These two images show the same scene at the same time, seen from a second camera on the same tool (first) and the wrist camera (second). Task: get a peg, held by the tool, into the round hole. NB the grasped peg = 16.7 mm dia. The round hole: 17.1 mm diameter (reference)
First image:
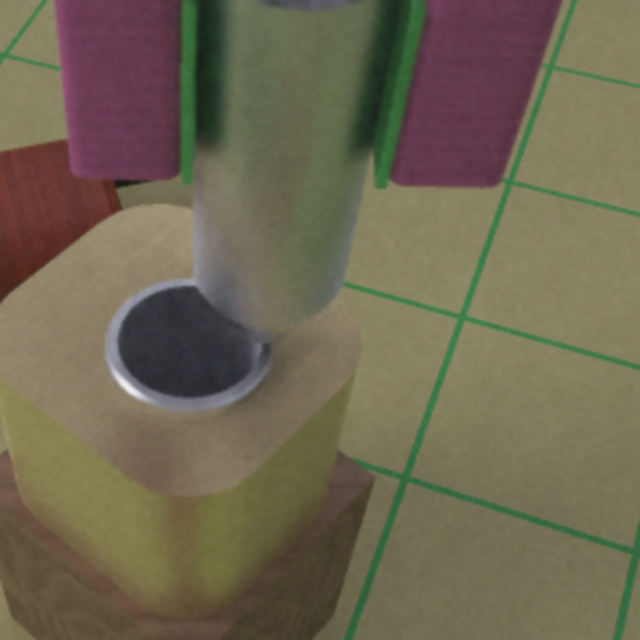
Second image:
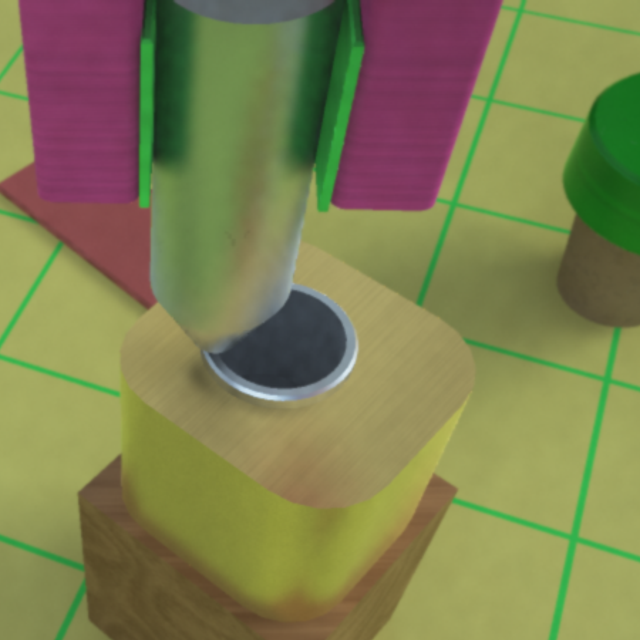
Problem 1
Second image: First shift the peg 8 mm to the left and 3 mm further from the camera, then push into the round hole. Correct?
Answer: Not yet. That move goes the wrong way. Move the peg 8 mm to the right and 3 mm further from the camera. Then slide it straight in.
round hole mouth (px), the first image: (189, 340)
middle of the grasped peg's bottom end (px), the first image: (261, 323)
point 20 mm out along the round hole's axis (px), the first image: (191, 213)
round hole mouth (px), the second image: (279, 336)
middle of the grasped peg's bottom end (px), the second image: (214, 335)
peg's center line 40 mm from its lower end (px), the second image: (244, 41)
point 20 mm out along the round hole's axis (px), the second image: (302, 216)
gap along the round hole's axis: 2 mm
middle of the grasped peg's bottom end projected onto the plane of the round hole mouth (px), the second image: (213, 343)
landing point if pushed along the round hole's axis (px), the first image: (260, 332)

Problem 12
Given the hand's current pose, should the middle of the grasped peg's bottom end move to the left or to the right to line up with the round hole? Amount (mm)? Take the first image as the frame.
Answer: left, 8 mm
